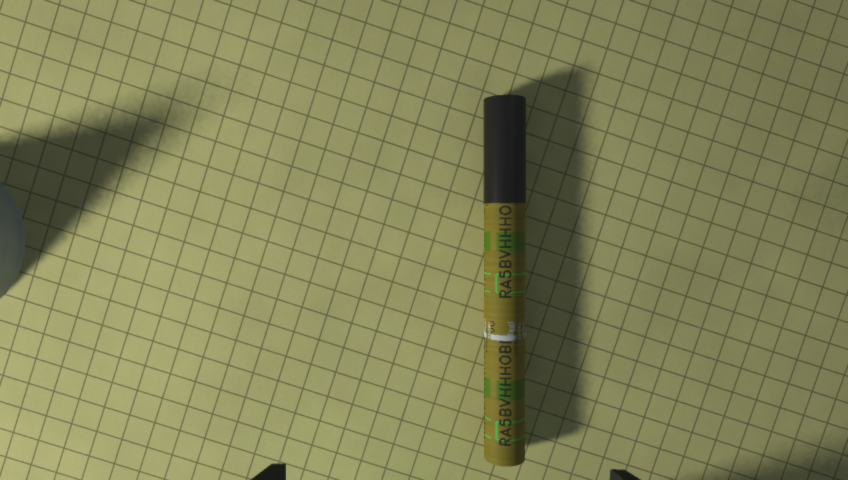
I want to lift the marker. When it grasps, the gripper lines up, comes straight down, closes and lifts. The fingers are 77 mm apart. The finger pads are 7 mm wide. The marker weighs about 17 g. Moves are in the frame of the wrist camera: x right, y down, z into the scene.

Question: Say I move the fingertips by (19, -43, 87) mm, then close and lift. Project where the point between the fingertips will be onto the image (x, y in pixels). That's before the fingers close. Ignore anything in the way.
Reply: (487, 275)

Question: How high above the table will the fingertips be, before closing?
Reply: 5 mm

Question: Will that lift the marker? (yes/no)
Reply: yes

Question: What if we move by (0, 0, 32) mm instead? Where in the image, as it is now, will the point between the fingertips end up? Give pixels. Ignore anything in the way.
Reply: (443, 431)

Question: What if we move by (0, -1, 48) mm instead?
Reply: (442, 411)
